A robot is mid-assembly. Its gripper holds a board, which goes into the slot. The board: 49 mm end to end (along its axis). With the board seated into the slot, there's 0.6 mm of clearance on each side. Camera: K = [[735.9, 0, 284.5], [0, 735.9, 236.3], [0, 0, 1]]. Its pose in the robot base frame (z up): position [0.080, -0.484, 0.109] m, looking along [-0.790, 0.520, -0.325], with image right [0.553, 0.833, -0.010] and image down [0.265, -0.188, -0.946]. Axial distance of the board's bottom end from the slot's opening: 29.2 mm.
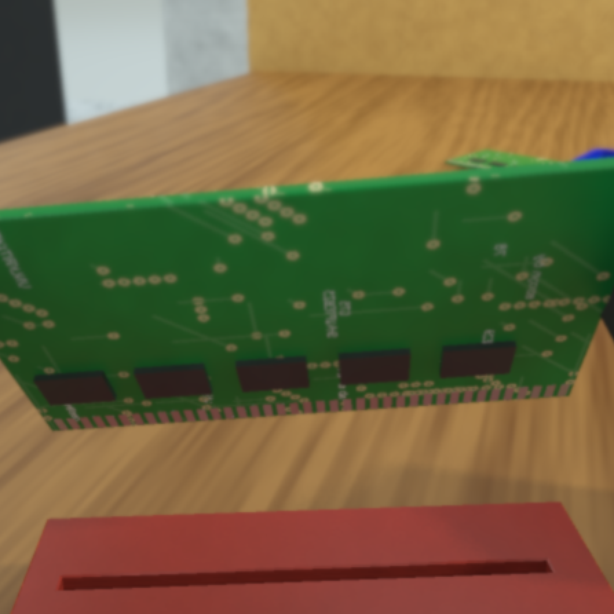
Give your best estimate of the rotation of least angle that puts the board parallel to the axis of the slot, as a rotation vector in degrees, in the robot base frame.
[-21, -22, 0]
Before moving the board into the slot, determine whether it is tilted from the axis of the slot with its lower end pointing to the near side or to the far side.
far side
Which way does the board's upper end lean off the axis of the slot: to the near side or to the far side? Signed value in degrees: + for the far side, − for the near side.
-31
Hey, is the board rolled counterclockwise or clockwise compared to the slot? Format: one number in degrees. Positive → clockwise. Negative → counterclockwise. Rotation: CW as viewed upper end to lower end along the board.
2
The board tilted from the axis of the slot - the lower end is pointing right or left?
right
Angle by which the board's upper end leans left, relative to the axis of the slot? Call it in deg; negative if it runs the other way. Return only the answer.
4
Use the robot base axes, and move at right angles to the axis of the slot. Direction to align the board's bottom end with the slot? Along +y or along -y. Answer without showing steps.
-y
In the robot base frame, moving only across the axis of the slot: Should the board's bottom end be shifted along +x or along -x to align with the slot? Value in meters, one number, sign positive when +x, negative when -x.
0.0022
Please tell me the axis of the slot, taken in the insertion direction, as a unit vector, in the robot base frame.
[0.00, 0.00, -1.00]
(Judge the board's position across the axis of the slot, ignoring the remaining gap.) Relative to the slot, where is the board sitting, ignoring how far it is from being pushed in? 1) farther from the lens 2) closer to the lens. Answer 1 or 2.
1
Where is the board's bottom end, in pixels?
[305, 409]
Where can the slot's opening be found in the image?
[307, 573]
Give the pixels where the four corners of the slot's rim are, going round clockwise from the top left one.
[66, 576], [543, 559], [549, 571], [61, 589]
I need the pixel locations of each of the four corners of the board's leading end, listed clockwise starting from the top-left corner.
[65, 421], [554, 388], [556, 397], [64, 431]
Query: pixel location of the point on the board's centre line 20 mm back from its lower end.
[295, 339]
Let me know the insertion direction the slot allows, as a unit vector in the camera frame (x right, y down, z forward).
[0.01, 0.95, 0.32]
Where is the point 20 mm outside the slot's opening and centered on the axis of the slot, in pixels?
[307, 470]
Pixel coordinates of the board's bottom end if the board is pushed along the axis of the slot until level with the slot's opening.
[306, 562]
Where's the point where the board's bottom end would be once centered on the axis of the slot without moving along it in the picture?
[307, 419]
